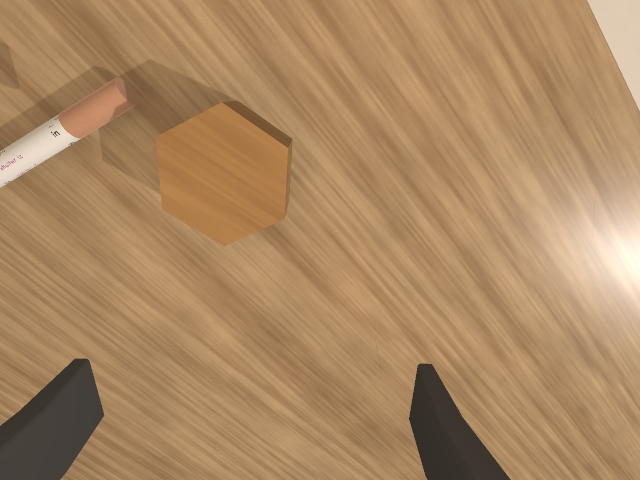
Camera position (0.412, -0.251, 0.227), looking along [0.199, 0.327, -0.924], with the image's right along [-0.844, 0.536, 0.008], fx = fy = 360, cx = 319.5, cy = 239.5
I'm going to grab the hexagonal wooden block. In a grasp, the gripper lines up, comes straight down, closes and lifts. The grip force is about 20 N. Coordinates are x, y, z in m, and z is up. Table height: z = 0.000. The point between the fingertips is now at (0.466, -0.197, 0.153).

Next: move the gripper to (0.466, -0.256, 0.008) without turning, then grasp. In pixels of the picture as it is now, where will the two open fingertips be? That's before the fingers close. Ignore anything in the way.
(161, 133) and (307, 137)

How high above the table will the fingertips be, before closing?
0.008 m

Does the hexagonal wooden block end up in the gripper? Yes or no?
Yes
